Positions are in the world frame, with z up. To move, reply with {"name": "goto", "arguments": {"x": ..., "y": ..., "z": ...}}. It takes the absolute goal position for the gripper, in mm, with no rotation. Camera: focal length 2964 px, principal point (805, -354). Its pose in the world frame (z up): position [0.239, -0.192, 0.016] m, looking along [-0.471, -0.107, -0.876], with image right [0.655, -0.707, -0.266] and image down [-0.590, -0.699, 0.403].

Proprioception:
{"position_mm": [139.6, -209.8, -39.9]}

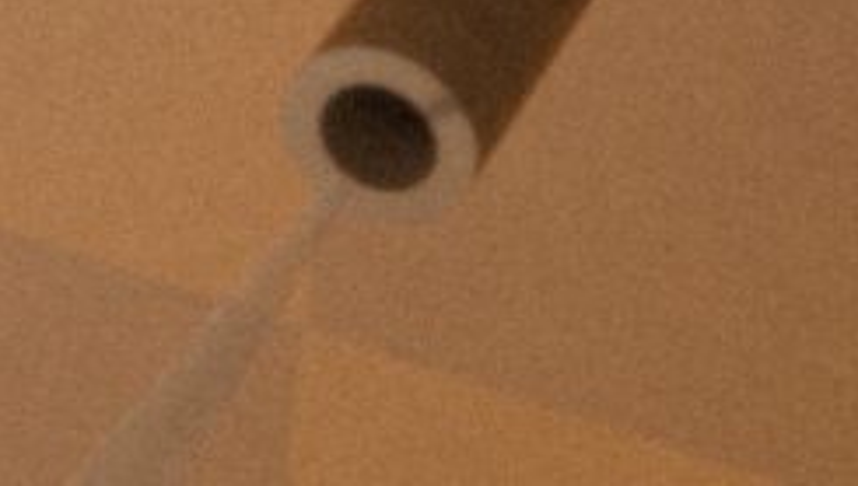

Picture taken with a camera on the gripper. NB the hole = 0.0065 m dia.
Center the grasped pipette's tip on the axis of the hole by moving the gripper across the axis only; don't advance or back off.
{"name": "goto", "arguments": {"x": 139.8, "y": -209.9, "z": -39.9}}

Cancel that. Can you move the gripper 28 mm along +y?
{"name": "goto", "arguments": {"x": 139.6, "y": -181.8, "z": -39.9}}
